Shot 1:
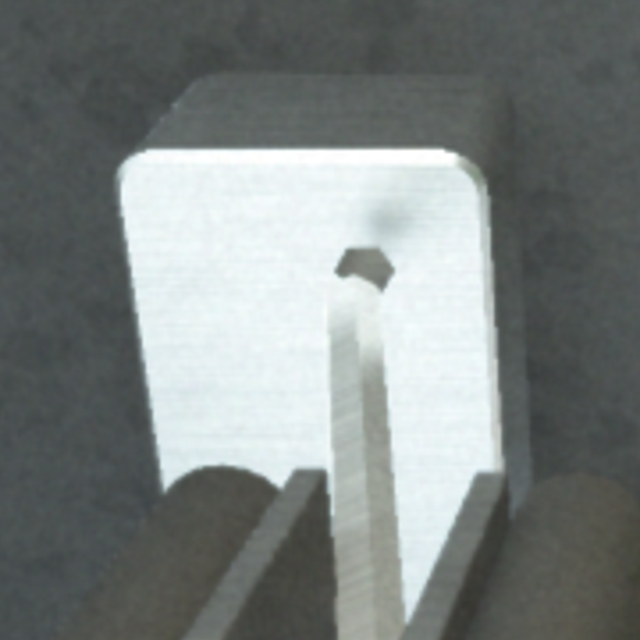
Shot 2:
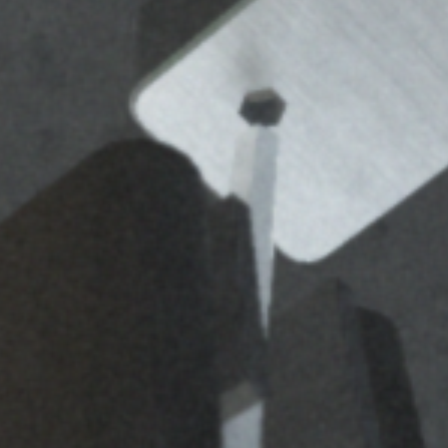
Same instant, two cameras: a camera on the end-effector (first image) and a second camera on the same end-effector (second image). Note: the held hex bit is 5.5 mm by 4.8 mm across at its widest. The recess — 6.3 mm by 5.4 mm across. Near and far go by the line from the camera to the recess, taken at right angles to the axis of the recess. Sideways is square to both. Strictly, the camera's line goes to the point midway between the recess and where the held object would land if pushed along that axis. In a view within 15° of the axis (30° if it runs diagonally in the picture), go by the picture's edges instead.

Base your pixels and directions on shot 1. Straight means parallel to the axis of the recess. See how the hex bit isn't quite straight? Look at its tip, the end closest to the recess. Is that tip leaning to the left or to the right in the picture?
Left

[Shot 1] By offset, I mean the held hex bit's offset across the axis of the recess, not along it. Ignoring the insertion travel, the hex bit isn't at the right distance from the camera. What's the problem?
It's too close to the camera.

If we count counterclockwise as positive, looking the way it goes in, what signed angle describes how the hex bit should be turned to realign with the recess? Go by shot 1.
-19°

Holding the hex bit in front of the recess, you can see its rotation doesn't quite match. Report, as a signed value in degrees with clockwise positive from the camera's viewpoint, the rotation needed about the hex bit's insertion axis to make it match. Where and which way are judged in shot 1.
+19 degrees

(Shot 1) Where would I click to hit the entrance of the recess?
(365, 270)

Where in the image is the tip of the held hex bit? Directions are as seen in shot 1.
(351, 297)

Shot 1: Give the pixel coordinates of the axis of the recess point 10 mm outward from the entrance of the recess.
(342, 319)

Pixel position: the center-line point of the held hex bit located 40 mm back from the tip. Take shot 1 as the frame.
(366, 577)

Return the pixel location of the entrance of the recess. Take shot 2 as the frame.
(262, 109)

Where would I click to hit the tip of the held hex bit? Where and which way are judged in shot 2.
(258, 145)

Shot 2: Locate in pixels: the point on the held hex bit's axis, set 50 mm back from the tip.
(236, 347)

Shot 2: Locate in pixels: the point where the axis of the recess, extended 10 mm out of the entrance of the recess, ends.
(268, 152)

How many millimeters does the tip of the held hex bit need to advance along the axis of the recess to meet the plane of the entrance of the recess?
8 mm

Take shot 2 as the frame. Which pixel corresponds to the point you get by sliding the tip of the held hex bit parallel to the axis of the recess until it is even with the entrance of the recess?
(254, 112)

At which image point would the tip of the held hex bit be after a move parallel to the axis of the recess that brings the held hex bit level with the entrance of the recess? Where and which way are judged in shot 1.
(367, 261)
